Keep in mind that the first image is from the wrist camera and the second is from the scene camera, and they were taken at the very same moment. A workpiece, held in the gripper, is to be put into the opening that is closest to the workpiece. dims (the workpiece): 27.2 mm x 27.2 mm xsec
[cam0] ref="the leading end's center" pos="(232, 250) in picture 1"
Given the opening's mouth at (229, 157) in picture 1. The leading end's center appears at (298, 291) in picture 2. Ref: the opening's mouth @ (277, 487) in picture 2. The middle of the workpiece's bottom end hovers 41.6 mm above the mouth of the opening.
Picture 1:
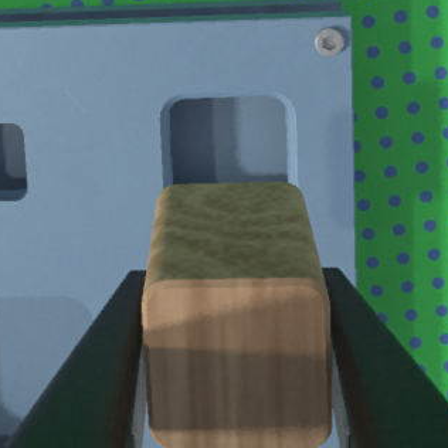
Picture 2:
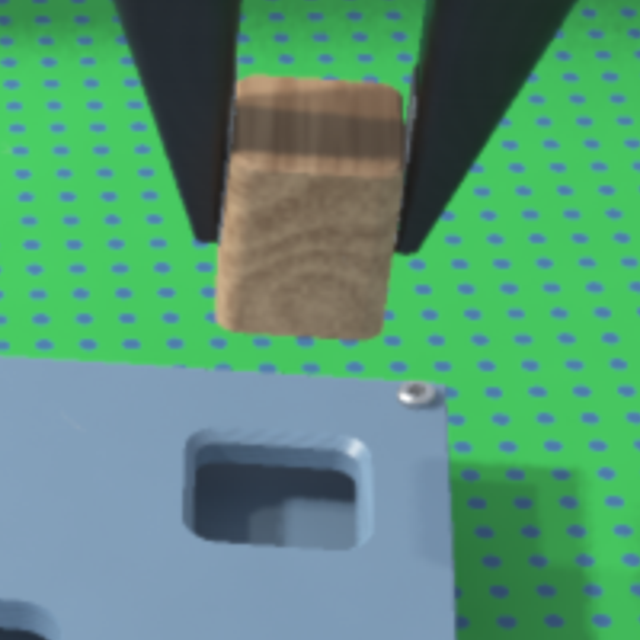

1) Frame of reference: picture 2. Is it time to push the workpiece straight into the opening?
Yes. It's lined up and straight, so slide it straight in.
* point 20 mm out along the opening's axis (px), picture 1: (230, 195)
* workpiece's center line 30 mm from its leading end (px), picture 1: (237, 355)
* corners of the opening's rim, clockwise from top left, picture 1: (167, 101), (287, 98), (290, 212), (172, 214)
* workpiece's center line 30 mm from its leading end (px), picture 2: (316, 139)
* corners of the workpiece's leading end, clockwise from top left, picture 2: (222, 242), (375, 252), (377, 342), (219, 331)
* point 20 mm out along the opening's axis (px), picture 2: (288, 394)
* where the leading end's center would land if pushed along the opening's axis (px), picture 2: (276, 488)
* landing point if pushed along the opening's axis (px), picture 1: (228, 159)
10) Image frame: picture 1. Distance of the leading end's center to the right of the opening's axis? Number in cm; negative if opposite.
-0.02
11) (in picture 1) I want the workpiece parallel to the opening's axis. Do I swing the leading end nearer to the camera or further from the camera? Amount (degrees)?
0°
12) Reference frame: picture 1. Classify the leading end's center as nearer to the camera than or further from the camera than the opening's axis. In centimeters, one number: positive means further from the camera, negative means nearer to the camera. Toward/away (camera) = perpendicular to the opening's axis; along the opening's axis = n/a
0.04
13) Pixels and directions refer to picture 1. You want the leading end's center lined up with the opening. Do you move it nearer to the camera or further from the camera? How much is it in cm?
nearer, 0.04 cm
